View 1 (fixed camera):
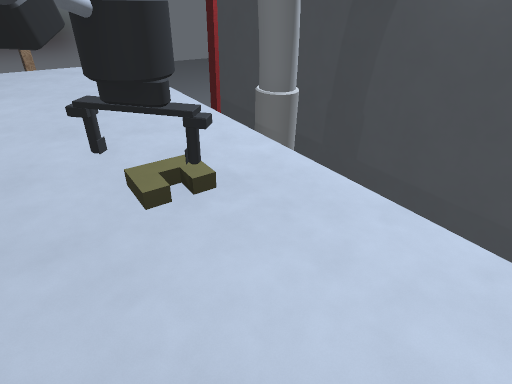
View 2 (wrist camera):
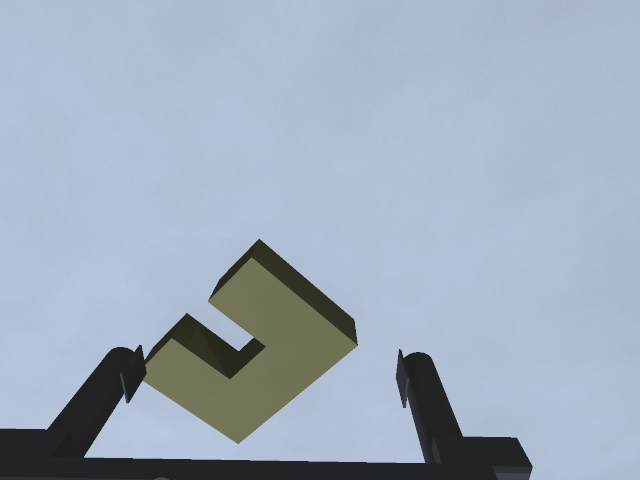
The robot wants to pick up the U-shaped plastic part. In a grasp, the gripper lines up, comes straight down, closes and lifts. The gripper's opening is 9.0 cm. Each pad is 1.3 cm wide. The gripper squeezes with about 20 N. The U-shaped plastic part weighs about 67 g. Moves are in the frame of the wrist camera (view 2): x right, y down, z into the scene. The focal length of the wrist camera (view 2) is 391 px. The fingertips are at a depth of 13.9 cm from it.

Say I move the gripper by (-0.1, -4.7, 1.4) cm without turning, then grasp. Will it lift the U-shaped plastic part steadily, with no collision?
No

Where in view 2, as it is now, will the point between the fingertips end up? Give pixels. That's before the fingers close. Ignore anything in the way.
(272, 230)

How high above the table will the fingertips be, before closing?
1.1 cm
